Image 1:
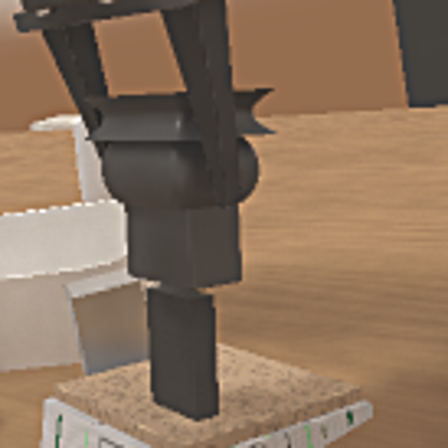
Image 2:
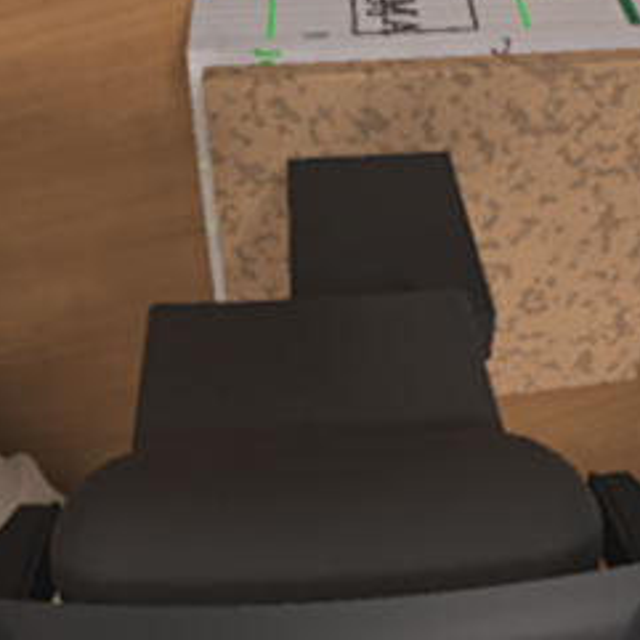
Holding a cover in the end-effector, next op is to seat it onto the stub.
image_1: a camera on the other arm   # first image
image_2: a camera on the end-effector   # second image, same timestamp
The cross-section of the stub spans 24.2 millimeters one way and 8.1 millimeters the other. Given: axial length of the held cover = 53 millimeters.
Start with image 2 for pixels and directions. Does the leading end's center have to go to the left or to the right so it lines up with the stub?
right

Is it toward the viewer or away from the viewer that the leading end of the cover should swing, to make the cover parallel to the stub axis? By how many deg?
0 degrees

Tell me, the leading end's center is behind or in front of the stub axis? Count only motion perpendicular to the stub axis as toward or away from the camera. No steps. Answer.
in front

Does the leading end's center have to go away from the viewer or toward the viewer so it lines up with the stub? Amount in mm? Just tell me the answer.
away, 5.5 mm

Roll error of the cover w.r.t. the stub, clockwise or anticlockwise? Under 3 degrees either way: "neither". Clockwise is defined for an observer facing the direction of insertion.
neither

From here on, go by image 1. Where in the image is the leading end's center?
(183, 278)

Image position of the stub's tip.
(179, 291)

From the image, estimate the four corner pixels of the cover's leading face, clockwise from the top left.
(126, 276), (176, 267), (244, 281), (192, 291)

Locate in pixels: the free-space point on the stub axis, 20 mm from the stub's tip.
(176, 225)

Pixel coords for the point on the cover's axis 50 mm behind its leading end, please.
(175, 104)

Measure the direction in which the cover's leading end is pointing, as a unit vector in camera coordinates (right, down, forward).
[0.05, 1.00, 0.07]

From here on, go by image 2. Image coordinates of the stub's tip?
(393, 344)

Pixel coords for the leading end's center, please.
(310, 355)

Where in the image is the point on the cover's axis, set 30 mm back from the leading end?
(328, 588)

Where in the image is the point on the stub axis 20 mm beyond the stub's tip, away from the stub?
(414, 475)

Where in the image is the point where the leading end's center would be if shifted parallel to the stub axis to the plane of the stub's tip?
(308, 319)

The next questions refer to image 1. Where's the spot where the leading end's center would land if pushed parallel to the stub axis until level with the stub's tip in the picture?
(184, 299)
